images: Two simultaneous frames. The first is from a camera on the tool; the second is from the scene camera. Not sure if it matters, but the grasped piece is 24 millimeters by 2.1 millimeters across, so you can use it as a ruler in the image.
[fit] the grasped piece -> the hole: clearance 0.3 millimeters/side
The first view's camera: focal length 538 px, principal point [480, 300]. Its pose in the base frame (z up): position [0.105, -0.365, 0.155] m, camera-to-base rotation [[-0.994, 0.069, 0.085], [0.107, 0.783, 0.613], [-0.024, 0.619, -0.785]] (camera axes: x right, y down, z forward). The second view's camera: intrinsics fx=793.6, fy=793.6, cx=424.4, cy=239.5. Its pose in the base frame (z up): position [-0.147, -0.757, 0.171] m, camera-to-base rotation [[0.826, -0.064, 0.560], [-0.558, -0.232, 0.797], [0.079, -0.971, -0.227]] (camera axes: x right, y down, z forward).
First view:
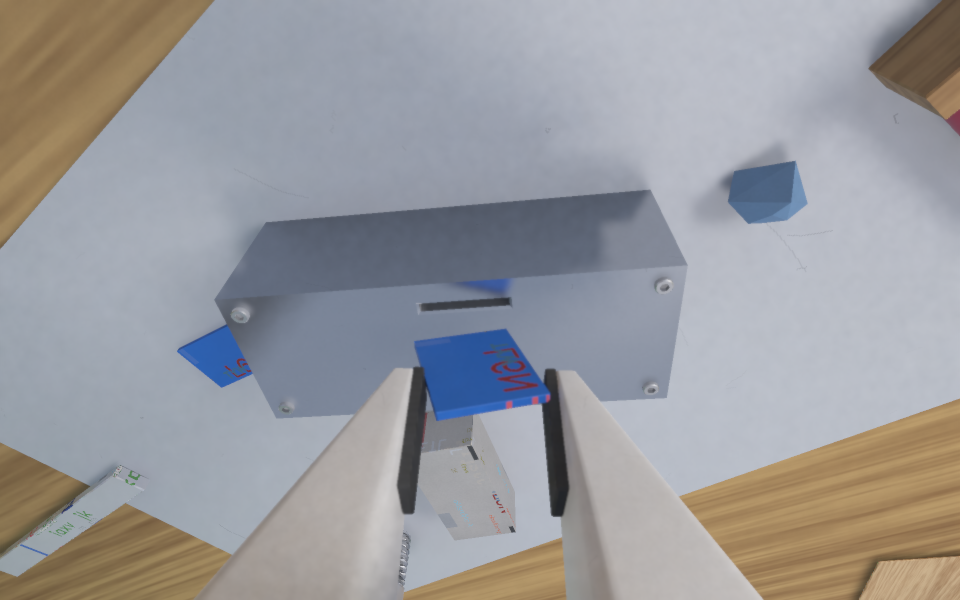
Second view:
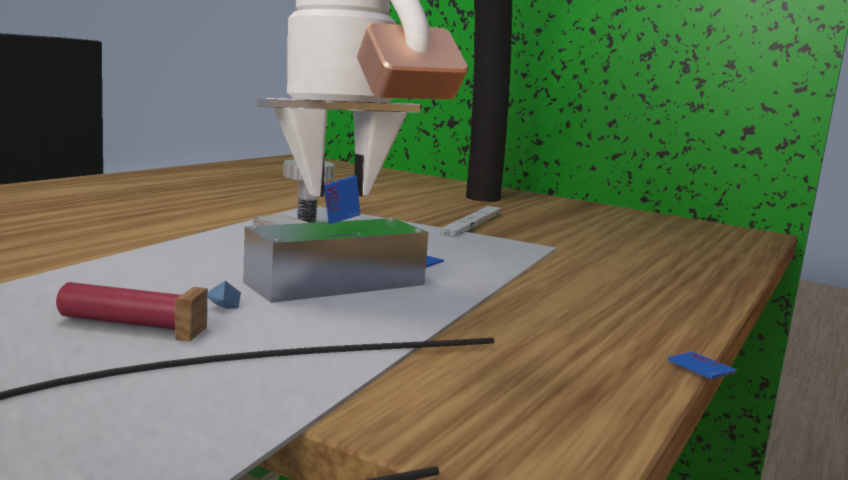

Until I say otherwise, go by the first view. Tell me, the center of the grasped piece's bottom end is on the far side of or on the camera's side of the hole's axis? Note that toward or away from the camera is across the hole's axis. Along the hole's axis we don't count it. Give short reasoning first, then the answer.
The first view: leading end at [460, 337], hole at [464, 306]
The second view: leading end at [344, 219], hole at [344, 234]
Let g be the gap along the axis, d the offset away from the first view's camera, and s the offset to the right in the first view
s ≈ -0.2 mm
In the first view it looks 8.2 mm out along the axis: 0.63 g + 0.78 d = 8.2
In the second view it looks 11.0 mm out along the axis: 0.97 g + 0.22 d - 0.07 s = 11.0
Solving: g = 10.9 mm, d = 1.7 mm
Answer: far side

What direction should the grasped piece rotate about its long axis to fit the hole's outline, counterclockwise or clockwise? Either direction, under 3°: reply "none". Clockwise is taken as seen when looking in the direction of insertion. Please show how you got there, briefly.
Across its leading end, its midline runs from [414, 344] to [505, 331]
Matched to the hole, that would run from [414, 349] to [505, 327]
So it's rolled about 6° clockwise
Answer: counterclockwise

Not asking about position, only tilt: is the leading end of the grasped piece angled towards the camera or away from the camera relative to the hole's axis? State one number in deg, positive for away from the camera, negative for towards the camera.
17

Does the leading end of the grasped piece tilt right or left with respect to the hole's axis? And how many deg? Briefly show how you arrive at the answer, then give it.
Leading end at [460, 337]
30 mm back along its center line: [492, 402]
If it were straight, that would be at [453, 433]
The difference has a component of 35.5 px right
At about 4.78 px/mm, that's 35.5 / 4.78 = 7.4 mm
Its tail end leans asin(7.4 / 30) = 14° that way, so its leading end points left
Answer: 14° left
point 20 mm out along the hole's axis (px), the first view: [460, 358]
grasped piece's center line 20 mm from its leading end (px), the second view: [341, 195]
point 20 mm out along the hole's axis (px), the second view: [345, 207]
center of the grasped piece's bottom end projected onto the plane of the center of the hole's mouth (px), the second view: [343, 234]
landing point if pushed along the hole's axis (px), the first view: [463, 310]

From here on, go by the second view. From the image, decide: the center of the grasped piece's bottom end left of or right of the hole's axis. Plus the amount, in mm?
0.3 mm left

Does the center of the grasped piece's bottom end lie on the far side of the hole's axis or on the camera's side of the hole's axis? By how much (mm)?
1.6 mm to the far side

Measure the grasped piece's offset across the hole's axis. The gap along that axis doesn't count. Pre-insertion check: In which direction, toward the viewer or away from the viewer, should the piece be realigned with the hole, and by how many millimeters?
Toward the viewer, 1.6 mm
